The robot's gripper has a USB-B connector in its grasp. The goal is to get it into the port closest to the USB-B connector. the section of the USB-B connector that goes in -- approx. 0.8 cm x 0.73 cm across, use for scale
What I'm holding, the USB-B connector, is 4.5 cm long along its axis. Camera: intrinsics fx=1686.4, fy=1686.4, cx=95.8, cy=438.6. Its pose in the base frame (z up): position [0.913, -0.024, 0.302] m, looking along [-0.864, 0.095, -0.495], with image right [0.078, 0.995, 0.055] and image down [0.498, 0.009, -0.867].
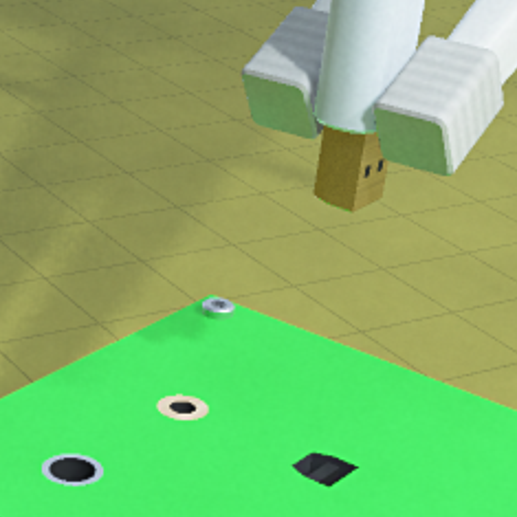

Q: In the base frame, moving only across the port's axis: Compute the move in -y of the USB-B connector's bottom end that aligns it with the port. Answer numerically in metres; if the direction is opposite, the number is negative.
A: -0.0008
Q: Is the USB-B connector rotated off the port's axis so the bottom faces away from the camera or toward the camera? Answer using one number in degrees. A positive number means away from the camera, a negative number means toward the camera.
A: 0.7
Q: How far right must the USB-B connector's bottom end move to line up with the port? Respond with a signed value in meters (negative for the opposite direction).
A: 0.0022
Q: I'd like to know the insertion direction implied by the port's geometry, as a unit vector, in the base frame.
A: [0.00, 0.00, -1.00]
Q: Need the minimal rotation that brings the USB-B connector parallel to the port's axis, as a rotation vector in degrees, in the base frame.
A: [1, -1, 0]
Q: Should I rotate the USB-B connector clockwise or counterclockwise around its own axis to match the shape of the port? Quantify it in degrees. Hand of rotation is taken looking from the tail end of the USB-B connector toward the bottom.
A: Clockwise, 0.5°
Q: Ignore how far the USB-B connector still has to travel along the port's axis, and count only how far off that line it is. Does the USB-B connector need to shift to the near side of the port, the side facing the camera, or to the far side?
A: near
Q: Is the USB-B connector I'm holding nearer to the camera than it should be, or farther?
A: It's farther than it should be.
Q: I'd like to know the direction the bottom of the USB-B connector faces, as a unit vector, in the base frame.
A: [-0.02, -0.02, -1.00]
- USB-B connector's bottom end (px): (345, 198)
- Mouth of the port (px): (322, 467)
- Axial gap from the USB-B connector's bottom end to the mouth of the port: 0.0412 m
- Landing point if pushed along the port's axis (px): (311, 449)
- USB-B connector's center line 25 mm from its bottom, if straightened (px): (369, 24)
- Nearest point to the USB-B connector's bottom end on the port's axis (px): (359, 213)
